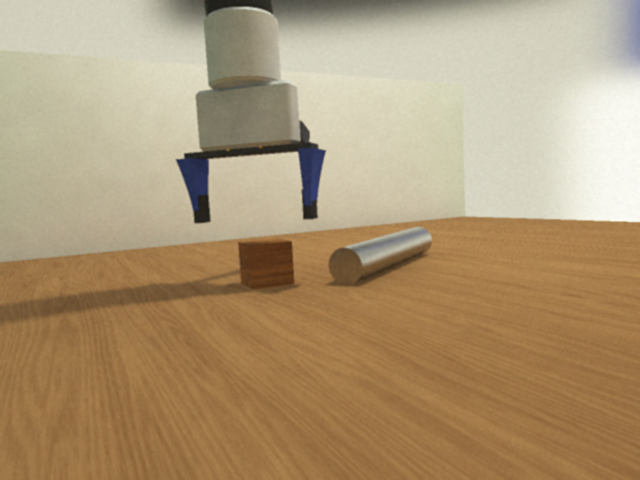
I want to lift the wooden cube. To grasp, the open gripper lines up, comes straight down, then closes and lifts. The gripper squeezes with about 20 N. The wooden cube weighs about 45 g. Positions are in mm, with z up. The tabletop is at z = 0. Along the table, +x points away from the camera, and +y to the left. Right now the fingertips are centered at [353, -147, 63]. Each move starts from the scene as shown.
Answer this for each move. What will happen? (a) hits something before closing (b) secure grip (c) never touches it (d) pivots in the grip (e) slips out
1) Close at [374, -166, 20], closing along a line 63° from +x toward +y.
e
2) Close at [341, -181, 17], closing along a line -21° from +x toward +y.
e
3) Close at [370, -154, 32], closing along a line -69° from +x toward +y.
b
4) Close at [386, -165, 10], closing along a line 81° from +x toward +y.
e
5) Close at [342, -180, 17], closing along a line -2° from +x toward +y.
e
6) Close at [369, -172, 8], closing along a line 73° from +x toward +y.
a
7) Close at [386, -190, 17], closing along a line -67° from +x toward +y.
a
